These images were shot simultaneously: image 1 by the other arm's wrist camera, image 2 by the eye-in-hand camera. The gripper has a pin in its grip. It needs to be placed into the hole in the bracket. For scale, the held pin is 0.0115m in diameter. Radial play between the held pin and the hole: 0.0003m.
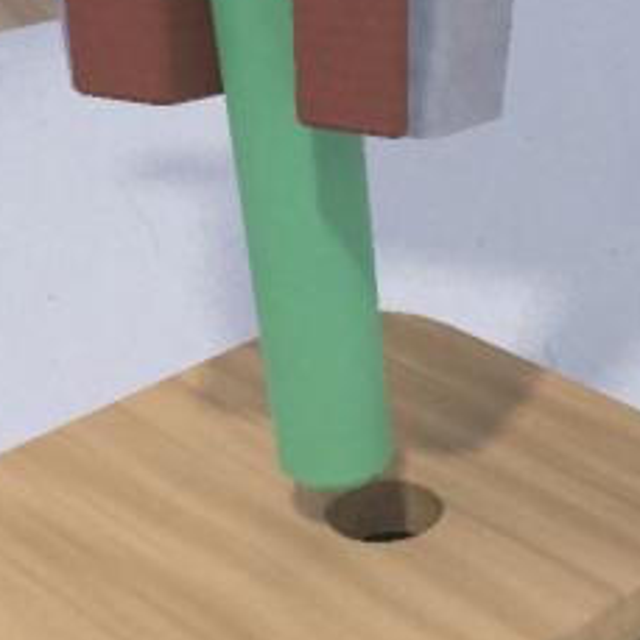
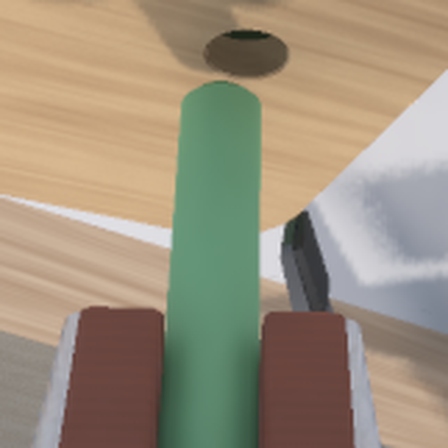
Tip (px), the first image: (336, 471)
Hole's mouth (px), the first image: (385, 508)
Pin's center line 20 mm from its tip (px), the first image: (314, 281)
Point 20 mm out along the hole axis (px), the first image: (364, 330)
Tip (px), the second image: (221, 97)
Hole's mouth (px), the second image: (247, 55)
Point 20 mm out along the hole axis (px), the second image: (244, 180)
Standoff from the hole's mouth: 5 mm
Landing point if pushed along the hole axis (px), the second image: (223, 65)
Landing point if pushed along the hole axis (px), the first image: (343, 516)

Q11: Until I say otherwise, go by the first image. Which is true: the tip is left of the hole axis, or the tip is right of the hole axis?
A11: Left

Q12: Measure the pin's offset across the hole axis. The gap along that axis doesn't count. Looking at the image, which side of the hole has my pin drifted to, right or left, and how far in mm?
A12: Left, 4 mm

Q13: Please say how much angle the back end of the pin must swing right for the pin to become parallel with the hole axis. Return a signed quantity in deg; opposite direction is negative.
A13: -1

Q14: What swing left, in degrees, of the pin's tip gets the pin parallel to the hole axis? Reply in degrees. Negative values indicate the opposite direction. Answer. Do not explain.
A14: -1

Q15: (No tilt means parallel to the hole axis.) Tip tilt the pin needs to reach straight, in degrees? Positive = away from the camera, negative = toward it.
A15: +2°

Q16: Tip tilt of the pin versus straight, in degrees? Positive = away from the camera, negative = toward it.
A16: -2°

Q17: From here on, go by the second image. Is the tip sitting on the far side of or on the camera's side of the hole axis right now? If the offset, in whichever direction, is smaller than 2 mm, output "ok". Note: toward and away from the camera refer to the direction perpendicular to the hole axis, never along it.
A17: Far side

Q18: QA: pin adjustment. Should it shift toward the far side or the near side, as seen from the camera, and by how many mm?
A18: Near side, 3 mm
